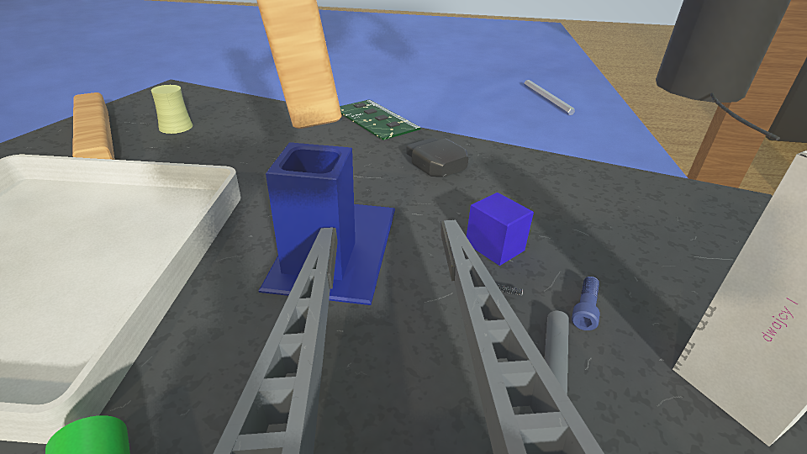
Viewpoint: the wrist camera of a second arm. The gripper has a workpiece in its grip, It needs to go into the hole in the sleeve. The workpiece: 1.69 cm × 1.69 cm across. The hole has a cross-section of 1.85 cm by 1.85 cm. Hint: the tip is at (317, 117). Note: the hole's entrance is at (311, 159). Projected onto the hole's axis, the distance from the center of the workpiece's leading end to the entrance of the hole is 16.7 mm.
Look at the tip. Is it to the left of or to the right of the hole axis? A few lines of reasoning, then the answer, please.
Tip at (317, 117), hole at (311, 159)
Gap along the axis ≈ 16.7 mm
Pushed straight in, it lands at (320, 159)
Its miss has a component of 9.3 px to the right
Scale that way ≈ 2.73 px/mm
Offset = 9.3 / 2.73 = 3.4 mm
Answer: Right

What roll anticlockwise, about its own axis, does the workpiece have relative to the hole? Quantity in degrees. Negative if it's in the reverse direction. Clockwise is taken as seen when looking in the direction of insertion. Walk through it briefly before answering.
Across its tip, its midline runs from (296, 121) to (338, 112)
Matched to the hole, that would run from (297, 118) to (337, 115)
So it's rolled about 18° anticlockwise
Answer: 18

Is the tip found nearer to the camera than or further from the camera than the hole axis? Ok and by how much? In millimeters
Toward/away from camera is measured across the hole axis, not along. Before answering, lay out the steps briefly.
Tip at (317, 117), hole at (311, 159)
Gap along the axis ≈ 16.7 mm
Pushed straight in, it lands at (320, 159)
Its miss has a component of 1.0 px nearer to the camera
Scale that way ≈ 1.24 px/mm
Offset = 1.0 / 1.24 = 0.8 mm
Answer: 0.8 mm nearer
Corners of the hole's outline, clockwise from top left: (294, 146), (341, 150), (329, 173), (278, 168)
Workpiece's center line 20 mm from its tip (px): (302, 59)
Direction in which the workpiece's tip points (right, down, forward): [0.13, 0.80, 0.58]
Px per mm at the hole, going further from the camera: 1.2
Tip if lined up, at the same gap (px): (307, 116)
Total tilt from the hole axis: 9 deg
